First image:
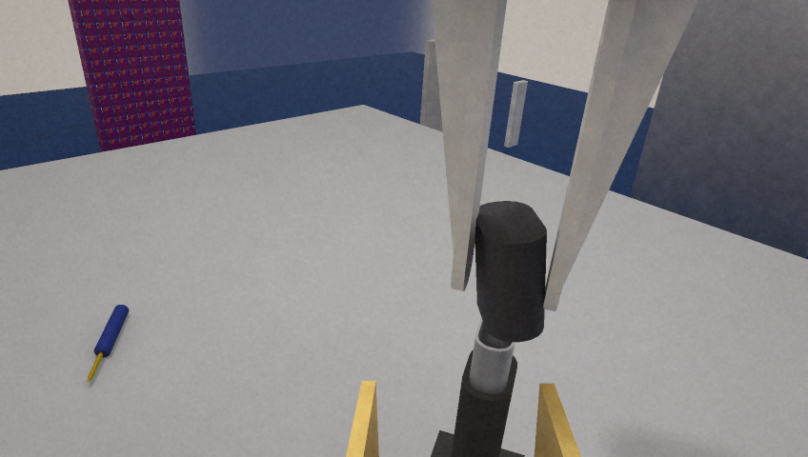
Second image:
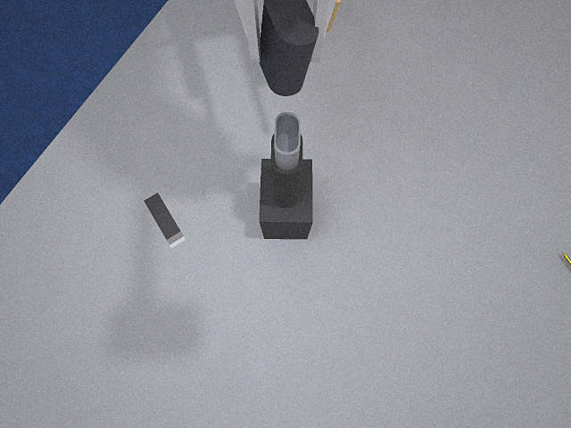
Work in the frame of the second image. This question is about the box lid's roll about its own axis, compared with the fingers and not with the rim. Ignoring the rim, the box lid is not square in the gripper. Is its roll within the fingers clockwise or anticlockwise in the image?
Anticlockwise
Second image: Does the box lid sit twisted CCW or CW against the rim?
It sits twisted 22° CCW.
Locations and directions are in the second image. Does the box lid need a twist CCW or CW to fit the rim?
It needs a 22° twist CW.
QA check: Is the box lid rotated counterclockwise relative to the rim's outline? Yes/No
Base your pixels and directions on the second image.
Yes
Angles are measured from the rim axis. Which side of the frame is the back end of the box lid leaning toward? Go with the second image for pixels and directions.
Right
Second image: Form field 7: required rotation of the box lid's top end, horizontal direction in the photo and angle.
Left, 9°
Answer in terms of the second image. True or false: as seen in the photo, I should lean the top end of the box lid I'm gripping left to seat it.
True
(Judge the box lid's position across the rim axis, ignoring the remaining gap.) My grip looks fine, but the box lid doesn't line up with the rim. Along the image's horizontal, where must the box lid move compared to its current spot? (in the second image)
To the right of it.
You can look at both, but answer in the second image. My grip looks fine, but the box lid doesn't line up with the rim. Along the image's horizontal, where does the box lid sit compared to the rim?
To the left of it.
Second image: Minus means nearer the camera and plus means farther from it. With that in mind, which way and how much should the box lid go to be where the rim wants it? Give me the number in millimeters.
-20.9 mm
